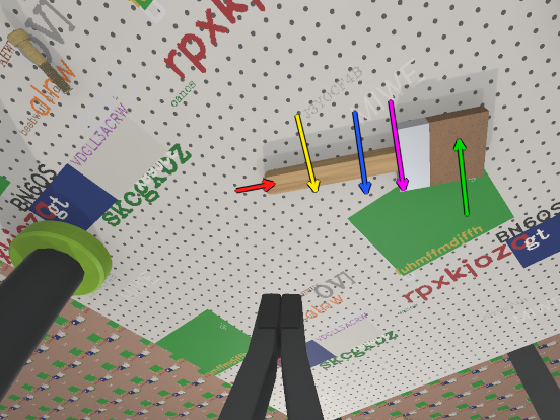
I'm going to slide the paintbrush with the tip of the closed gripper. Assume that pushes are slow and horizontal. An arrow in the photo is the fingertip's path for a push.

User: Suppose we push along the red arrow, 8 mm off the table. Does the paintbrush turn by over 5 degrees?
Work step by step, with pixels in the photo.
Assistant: The push goes from (237, 190) to (272, 183).
In the photo, it goes mostly right.
The center of mass is at (397, 158).
The push's line passes through the center of mass.
Pushing right, through the center of mass, slides it with almost no turn.
Answer: No
